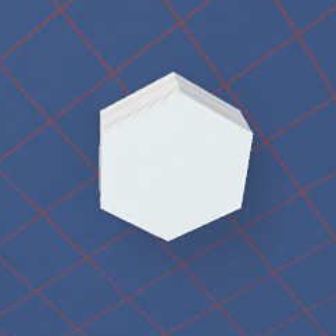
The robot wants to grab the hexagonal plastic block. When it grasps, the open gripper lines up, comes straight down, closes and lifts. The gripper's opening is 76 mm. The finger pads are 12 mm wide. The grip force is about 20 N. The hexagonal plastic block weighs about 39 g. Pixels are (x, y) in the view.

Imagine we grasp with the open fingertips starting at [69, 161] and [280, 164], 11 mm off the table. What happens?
It's held firmly, and lifts cleanly.
